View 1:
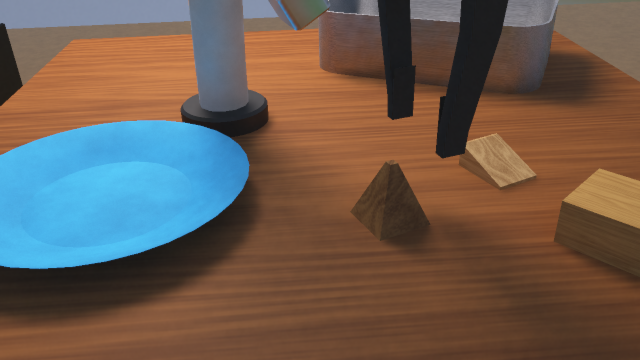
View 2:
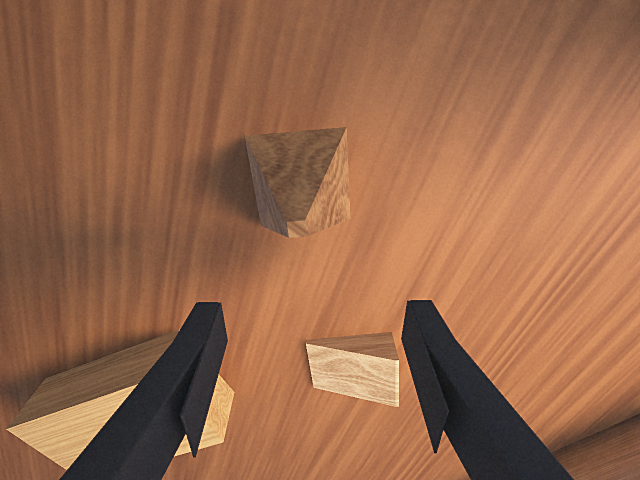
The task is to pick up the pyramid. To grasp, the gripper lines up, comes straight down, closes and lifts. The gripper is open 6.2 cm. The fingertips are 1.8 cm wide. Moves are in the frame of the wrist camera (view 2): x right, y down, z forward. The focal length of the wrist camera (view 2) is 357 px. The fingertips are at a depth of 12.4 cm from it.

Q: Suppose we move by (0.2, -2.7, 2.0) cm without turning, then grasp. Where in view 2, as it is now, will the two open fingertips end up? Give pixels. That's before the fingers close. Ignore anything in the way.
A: (244, 242) and (397, 241)

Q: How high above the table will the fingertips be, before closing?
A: 3.1 cm

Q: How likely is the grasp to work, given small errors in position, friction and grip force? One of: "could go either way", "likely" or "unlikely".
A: could go either way

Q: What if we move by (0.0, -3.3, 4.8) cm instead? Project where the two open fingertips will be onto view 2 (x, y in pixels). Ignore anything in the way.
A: (251, 231) and (380, 230)

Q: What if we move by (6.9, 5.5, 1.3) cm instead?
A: (415, 458) and (576, 456)
